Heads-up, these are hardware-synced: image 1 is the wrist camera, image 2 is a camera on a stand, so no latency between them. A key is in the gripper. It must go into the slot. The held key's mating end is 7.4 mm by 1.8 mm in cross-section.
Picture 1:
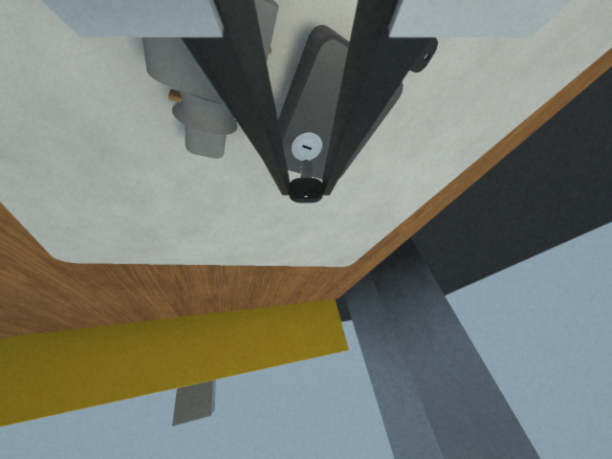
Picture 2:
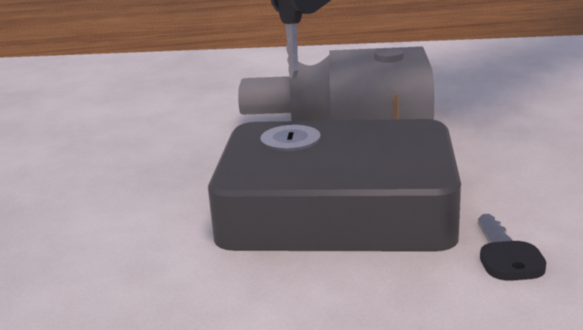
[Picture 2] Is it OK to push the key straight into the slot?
No. Tilt the key's rear end 12° towards the camera, pivoting on its tip. Twist it 26° clockwise, as seen from its rear end. Move the key 2.3 mm left and 6.1 mm towards the camera. Then guide it straight in.
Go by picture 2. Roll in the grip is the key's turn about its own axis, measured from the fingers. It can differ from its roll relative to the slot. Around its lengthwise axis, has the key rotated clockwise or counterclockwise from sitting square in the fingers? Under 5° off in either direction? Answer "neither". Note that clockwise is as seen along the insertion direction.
neither
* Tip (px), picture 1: [306, 161]
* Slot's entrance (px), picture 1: [307, 147]
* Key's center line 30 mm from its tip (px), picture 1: [306, 190]
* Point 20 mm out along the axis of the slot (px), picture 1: [312, 164]
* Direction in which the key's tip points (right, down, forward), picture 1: [0.00, -0.76, 0.65]
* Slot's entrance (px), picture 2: [290, 136]
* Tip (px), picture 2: [293, 77]
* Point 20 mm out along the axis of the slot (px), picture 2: [287, 86]
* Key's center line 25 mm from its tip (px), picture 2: [290, 10]
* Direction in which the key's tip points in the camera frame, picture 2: [0.04, 0.98, 0.21]
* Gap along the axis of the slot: 21.0 mm
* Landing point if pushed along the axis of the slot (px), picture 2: [296, 129]
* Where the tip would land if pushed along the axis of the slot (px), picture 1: [300, 142]
